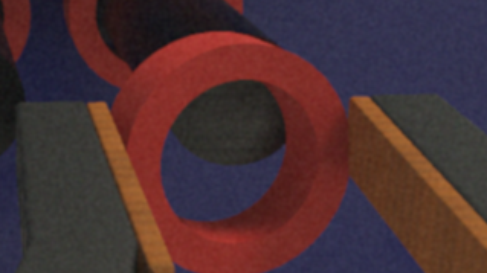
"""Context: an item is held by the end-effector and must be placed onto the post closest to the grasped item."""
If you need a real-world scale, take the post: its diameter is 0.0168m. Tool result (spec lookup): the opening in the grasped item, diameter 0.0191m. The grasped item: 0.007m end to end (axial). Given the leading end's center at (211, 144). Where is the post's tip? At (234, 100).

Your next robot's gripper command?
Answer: Swing the item's back end 11° left and 4° down in the image, pivoting on its leading end. Shift the item 3.3 mm right and 4.6 mm up in the image. Then push it straight on.

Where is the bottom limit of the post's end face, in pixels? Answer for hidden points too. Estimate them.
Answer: (231, 165)

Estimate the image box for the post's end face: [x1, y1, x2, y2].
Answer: [165, 33, 305, 165]

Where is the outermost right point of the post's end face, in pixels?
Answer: (305, 101)

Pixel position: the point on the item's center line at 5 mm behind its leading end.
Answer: (231, 156)

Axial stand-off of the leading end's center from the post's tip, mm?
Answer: 2.9 mm

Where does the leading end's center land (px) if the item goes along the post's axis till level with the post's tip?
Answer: (205, 136)

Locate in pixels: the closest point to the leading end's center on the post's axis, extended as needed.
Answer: (241, 107)

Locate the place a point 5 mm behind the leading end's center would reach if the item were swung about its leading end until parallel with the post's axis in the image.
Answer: (222, 159)
